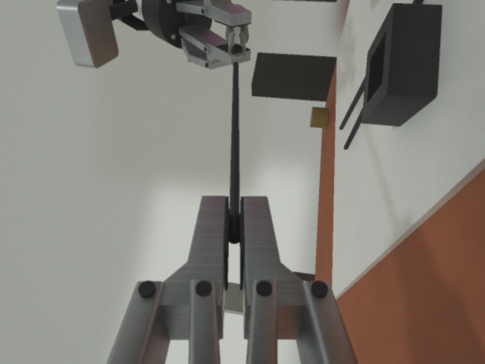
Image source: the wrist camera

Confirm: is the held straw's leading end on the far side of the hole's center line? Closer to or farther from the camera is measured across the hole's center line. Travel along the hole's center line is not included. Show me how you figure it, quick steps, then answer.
Tip at (235, 64), hole at (237, 50)
Gap along the axis ≈ 19.4 mm
Pushed straight in, it lands at (235, 55)
Its miss has a component of 4.9 px away from the camera
Scale that way ≈ 1.27 px/mm
Offset = 4.9 / 1.27 = 3.9 mm
=> Yes

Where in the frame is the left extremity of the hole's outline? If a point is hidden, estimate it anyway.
(231, 50)

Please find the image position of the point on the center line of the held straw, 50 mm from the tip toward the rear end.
(235, 93)

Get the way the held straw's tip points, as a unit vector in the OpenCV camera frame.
[-0.01, -0.65, 0.76]
